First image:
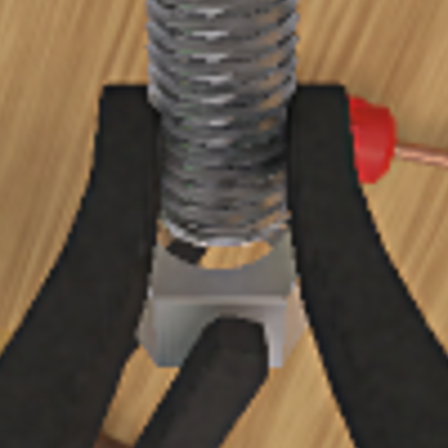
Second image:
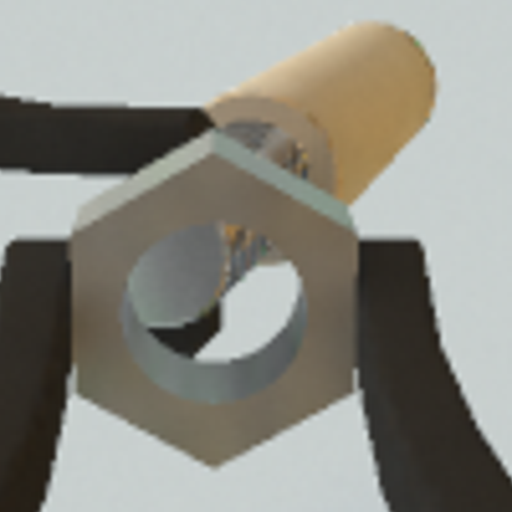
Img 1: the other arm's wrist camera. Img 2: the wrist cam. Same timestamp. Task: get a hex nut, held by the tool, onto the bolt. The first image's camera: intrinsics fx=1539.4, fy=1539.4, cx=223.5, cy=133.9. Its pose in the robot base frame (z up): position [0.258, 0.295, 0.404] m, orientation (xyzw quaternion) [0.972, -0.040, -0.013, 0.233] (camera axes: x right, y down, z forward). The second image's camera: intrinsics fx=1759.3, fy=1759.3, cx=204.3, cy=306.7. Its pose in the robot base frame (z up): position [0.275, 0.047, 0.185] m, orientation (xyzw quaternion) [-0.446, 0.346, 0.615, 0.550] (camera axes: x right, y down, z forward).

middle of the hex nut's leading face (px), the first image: (218, 211)
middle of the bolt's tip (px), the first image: (222, 206)
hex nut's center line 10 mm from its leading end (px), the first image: (218, 262)
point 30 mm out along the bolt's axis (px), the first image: (222, 403)
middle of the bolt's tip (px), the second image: (155, 256)
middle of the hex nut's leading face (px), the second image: (213, 278)
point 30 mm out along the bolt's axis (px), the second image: (58, 332)
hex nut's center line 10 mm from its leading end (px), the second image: (213, 304)
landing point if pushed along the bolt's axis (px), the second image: (229, 264)
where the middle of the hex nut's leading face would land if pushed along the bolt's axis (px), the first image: (218, 166)
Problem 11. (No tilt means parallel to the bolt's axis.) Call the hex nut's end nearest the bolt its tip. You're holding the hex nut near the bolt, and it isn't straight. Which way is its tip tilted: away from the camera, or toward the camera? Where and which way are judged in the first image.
toward
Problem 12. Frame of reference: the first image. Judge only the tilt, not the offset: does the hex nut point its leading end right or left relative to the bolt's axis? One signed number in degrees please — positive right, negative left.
+0.2
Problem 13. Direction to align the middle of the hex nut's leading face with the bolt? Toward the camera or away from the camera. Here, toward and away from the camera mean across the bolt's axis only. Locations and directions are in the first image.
toward
